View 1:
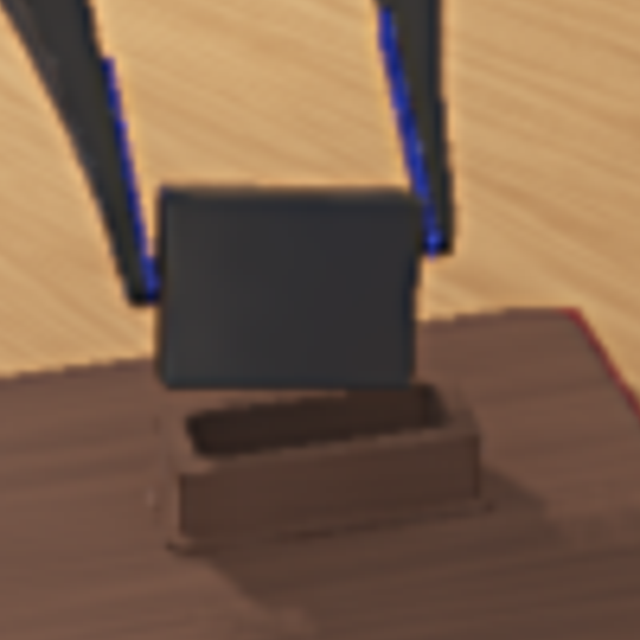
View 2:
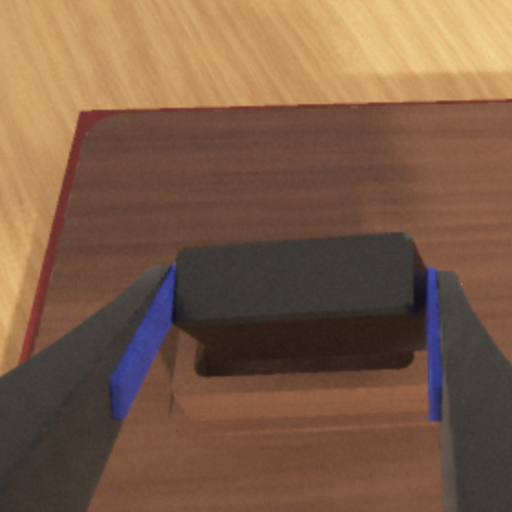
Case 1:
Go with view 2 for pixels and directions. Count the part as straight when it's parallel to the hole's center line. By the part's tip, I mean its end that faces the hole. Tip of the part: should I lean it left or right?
Left.
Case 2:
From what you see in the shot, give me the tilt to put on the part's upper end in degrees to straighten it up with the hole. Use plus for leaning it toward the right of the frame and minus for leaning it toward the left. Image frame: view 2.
10°
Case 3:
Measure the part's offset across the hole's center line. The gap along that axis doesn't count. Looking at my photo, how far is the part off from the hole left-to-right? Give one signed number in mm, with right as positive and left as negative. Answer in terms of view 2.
+4.0 mm
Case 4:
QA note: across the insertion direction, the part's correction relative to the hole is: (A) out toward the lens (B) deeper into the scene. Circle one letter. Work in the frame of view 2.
B
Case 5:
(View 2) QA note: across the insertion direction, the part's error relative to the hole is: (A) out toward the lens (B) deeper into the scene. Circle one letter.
A
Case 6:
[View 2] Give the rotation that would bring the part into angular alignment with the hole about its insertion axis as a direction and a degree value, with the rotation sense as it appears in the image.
anticlockwise 2 deg
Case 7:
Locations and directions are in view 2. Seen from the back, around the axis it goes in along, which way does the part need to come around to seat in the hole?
Counterclockwise
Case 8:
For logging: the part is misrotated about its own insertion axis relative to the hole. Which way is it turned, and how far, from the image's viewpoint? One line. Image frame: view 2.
clockwise 2 degrees
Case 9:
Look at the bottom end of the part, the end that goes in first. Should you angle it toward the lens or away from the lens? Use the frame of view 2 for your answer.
toward
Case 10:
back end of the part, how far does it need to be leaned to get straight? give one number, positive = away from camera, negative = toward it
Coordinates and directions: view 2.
+13°
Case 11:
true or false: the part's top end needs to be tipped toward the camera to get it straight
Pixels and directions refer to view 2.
false
